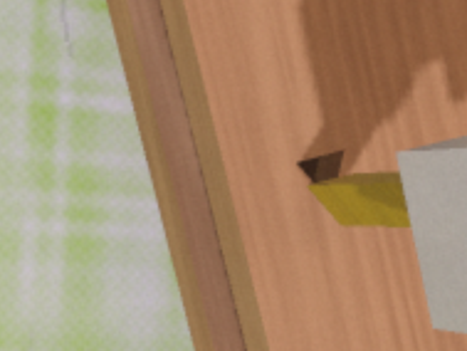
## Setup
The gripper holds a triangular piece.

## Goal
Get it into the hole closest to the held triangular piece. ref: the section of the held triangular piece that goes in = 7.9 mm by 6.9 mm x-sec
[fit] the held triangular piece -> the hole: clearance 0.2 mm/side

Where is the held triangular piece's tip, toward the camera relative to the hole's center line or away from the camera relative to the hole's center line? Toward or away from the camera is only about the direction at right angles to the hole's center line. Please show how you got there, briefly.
Tip at (333, 194), hole at (324, 172)
Gap along the axis ≈ 7.9 mm
Pushed straight in, it lands at (305, 196)
Its miss has a component of 21.4 px toward the camera
Scale that way ≈ 5.79 px/mm
Offset = 21.4 / 5.79 = 3.7 mm
Answer: Toward
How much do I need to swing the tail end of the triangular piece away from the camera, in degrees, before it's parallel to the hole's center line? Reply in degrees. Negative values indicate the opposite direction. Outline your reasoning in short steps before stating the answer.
Tip at (333, 194)
20 mm back along its center line: (396, 193)
If it were straight, that would be at (411, 188)
The difference has a component of 15.2 px toward the camera
At about 6.2 px/mm, that's 15.2 / 6.2 = 2.5 mm
Its tail end leans asin(2.5 / 20) = 7° that way, so its tip points away from the camera
Answer: 7
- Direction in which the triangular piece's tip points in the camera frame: [-0.53, 0.00, 0.84]
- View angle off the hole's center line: 31°
